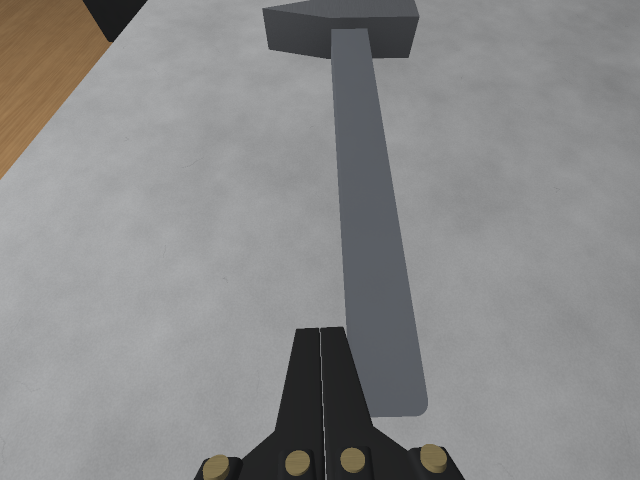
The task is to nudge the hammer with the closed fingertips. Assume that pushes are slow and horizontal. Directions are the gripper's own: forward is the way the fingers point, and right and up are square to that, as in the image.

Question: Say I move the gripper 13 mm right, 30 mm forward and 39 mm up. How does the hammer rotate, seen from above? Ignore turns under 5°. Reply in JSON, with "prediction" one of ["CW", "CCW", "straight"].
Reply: {"prediction": "straight"}
